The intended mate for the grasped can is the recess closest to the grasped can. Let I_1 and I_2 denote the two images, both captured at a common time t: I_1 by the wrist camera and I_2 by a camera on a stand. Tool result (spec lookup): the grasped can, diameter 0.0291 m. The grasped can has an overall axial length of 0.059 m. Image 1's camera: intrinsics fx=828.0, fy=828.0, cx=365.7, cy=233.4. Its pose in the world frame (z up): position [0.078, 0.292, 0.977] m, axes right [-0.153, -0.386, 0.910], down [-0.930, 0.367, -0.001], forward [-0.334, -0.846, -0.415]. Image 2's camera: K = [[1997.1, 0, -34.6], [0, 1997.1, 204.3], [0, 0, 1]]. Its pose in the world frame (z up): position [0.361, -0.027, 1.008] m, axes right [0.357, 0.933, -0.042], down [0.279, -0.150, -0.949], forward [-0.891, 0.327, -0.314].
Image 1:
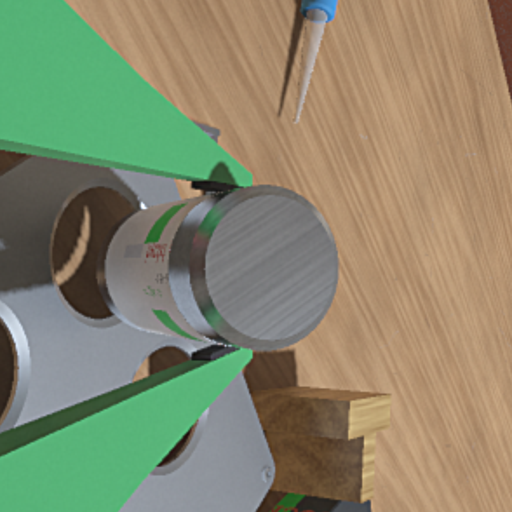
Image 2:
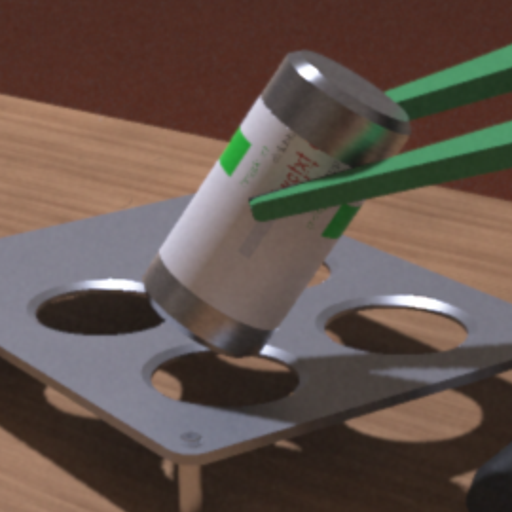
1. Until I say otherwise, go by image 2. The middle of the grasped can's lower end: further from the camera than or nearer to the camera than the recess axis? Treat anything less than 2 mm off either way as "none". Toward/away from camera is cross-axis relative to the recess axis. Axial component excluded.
Further
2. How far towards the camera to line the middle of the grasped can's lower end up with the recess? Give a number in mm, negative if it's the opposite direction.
3
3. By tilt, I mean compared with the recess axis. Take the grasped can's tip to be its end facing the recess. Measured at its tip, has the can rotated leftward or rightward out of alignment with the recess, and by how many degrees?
Leftward, 32°
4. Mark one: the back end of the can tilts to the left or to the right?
right
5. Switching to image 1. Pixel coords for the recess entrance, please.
(106, 252)
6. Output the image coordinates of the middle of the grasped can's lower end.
(157, 268)
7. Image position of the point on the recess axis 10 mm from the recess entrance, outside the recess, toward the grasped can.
(140, 253)
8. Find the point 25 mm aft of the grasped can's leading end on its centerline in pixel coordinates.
(198, 268)
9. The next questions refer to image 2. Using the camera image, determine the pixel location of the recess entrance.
(225, 372)
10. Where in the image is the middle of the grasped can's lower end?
(196, 320)
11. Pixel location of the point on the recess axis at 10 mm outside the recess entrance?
(224, 327)
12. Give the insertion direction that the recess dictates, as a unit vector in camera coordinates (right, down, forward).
[0.04, 0.95, 0.31]
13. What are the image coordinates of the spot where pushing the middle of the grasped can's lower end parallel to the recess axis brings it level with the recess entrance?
(197, 366)
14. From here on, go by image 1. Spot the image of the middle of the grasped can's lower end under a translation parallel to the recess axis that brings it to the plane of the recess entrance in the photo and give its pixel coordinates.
(122, 268)
